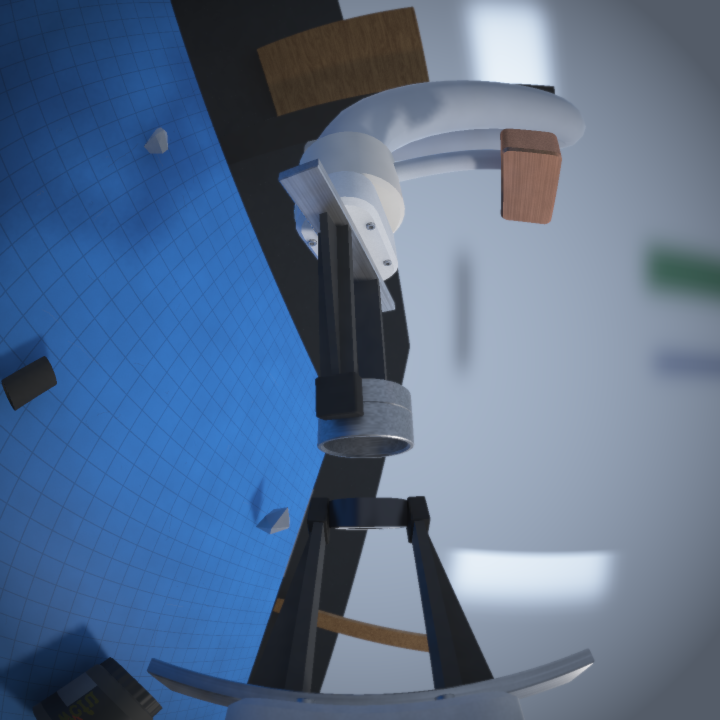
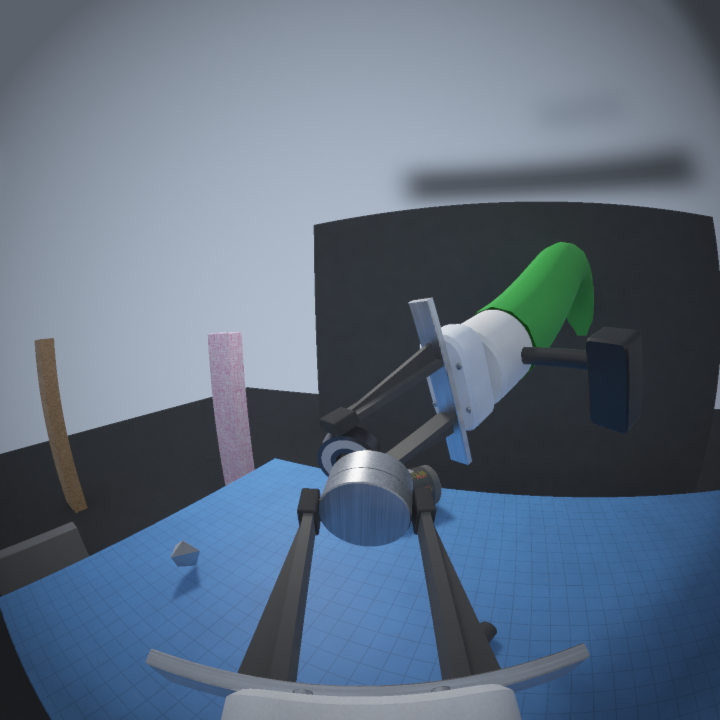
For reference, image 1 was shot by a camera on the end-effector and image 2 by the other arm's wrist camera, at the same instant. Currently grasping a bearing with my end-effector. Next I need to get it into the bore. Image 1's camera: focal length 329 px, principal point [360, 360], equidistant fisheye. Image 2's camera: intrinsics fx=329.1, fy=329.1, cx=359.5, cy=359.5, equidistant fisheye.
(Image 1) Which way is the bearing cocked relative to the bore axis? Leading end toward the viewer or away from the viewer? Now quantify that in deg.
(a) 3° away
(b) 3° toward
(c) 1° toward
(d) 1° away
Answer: a
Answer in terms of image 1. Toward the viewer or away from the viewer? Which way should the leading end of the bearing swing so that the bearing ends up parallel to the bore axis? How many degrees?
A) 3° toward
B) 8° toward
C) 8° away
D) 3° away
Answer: A
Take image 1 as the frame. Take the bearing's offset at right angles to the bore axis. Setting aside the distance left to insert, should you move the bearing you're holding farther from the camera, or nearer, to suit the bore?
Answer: Nearer
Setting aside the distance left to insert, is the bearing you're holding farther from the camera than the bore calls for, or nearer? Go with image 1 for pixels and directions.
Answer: Farther
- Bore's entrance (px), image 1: [365, 448]
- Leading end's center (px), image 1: [368, 502]
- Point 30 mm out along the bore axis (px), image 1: [366, 517]
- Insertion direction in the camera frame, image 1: [-0.01, -0.88, 0.48]
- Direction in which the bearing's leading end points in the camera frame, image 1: [0.00, -0.85, 0.52]
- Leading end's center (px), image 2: [347, 462]
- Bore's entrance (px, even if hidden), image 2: [370, 484]
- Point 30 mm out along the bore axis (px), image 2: [377, 451]
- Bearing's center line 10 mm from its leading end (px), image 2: [351, 452]
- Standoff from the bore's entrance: 22 mm
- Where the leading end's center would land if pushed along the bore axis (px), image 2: [339, 487]
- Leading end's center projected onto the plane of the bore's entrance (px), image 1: [367, 456]
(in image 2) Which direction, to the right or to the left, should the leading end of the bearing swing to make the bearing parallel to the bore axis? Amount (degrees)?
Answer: 2° right
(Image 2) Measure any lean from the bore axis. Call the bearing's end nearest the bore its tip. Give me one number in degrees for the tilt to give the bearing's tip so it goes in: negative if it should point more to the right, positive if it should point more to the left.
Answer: -2°
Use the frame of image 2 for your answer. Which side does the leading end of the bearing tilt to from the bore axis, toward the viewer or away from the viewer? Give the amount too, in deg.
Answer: 1° away
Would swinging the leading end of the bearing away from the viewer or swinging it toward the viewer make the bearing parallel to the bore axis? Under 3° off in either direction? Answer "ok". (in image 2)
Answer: ok
